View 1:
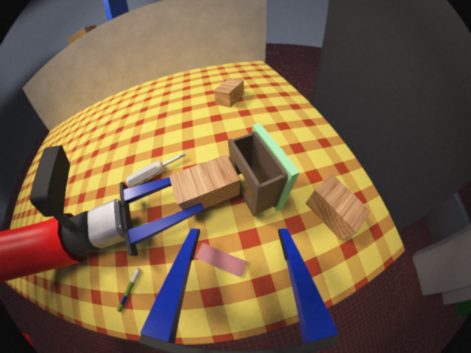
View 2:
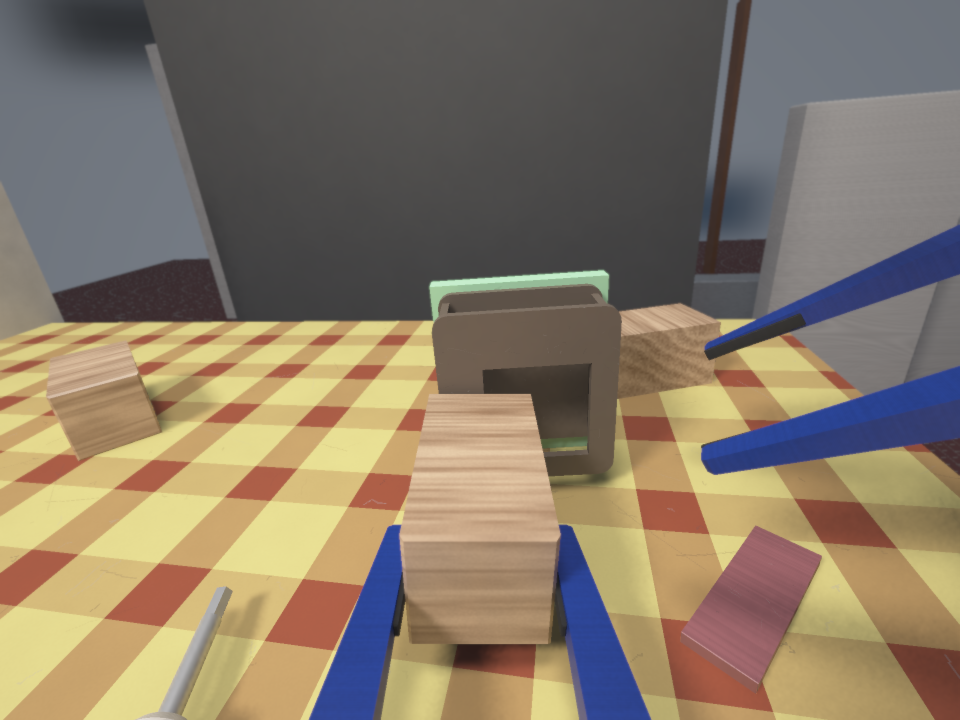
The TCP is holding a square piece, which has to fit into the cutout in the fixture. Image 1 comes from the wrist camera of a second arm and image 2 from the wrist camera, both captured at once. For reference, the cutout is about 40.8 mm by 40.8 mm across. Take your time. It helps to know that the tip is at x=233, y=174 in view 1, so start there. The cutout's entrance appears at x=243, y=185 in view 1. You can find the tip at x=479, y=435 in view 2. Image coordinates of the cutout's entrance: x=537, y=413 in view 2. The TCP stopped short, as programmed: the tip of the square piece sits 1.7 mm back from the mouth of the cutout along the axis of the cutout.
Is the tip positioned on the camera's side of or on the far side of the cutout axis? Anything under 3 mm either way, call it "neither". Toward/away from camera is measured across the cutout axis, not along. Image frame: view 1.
Far side

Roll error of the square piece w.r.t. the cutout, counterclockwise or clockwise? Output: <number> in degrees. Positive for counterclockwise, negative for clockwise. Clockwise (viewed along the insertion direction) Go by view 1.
-4

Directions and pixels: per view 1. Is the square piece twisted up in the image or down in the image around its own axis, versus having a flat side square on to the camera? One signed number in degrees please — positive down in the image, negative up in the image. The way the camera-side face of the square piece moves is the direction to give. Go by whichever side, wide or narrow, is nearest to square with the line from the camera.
-29
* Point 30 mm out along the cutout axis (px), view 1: x=218, y=195
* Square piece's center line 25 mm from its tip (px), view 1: x=214, y=182
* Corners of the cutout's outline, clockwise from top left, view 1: x=234, y=161, x=251, y=191, x=250, y=208, x=236, y=181
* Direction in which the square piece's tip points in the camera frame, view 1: [0.91, -0.35, 0.22]
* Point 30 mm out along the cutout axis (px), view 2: x=548, y=460
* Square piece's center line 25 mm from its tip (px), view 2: x=479, y=475
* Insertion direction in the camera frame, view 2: [0.00, -0.40, 0.92]
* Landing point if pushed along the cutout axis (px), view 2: x=479, y=433
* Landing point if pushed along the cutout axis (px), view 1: x=235, y=174
